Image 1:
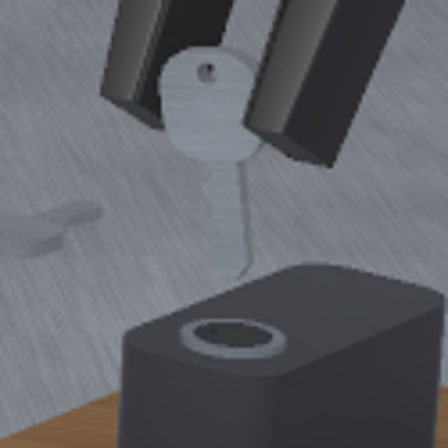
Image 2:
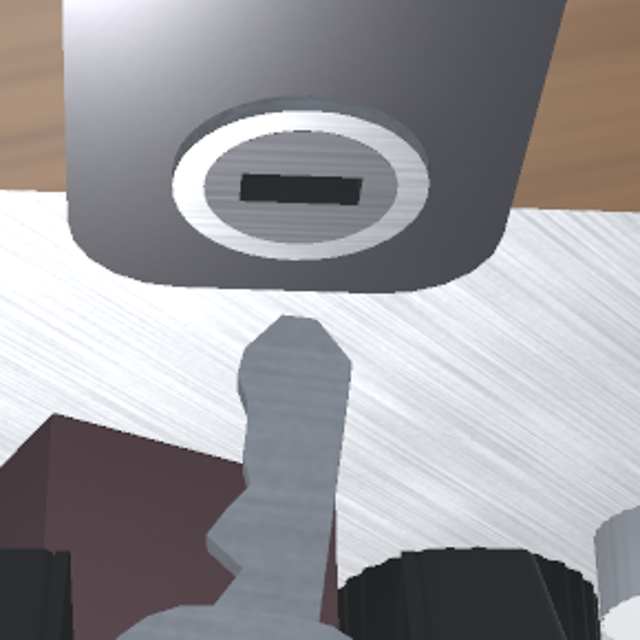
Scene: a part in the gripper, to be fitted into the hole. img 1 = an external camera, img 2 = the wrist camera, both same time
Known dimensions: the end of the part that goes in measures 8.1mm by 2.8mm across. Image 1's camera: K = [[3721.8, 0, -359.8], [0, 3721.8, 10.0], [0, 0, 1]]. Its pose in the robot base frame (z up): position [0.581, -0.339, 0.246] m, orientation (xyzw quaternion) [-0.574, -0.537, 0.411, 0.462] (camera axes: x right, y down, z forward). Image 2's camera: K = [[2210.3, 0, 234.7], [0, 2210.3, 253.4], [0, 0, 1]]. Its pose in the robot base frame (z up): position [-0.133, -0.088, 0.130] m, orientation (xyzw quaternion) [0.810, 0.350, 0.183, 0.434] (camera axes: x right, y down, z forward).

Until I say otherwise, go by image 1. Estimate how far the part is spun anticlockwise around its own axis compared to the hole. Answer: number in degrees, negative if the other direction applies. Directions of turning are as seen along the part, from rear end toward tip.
3
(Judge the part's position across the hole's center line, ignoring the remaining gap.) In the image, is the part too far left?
Yes
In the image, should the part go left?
No
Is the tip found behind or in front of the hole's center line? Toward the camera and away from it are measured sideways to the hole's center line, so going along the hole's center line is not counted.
In front
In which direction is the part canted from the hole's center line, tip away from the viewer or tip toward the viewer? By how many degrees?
0°
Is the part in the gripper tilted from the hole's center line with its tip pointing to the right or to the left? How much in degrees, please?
Right, 9°
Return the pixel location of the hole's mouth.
(233, 334)
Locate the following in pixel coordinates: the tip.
(232, 278)
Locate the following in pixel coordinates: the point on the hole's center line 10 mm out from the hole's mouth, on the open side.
(236, 281)
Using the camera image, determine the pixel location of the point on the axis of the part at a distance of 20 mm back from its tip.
(221, 169)
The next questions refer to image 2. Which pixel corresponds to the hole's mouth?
(300, 189)
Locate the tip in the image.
(299, 326)
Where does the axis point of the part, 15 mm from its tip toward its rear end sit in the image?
(270, 523)
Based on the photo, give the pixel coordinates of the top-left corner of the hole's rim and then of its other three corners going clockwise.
(241, 172), (363, 177), (358, 204), (239, 200)
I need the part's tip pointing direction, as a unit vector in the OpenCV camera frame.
[0.14, -0.86, 0.49]
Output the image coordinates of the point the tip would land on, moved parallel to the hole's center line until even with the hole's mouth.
(297, 200)
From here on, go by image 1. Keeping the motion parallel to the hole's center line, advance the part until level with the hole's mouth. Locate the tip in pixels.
(228, 336)
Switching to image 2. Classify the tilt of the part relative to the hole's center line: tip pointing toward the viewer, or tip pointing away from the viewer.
Toward
